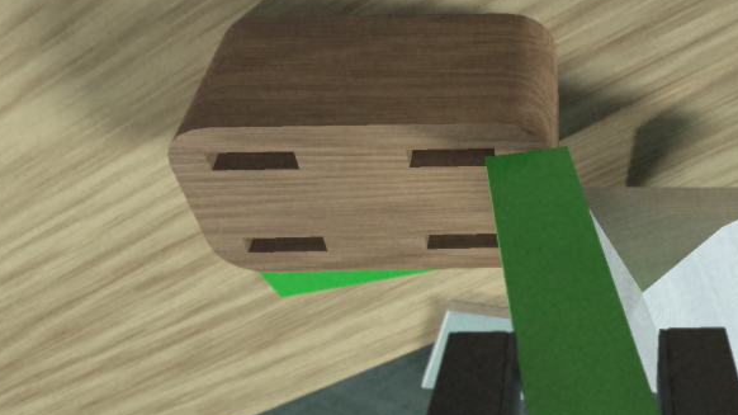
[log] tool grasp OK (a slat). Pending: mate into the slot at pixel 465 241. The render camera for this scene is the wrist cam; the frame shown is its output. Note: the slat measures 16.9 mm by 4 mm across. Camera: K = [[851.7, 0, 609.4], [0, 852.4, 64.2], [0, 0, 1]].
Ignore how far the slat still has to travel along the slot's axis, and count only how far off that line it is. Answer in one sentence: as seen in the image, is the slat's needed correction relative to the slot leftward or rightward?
Its needed correction is leftward.
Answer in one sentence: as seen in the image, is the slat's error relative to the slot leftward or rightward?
Its error is rightward.
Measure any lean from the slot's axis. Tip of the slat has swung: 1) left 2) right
1
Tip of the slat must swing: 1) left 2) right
2
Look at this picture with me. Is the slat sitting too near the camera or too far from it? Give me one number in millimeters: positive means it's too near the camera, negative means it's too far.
+33 mm
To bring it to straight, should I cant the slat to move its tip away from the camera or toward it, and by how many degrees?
Tip toward the camera, 18°
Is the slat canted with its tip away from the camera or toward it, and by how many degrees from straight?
Tip away from the camera, 18°
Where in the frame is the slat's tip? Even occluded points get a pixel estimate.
x=527, y=159
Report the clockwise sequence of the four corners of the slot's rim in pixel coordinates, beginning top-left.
x=423, y=234, x=503, y=233, x=505, y=247, x=426, y=249
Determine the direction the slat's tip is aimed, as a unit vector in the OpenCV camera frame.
[-0.21, -0.40, 0.89]
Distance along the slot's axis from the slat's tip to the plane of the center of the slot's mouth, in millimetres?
3 mm
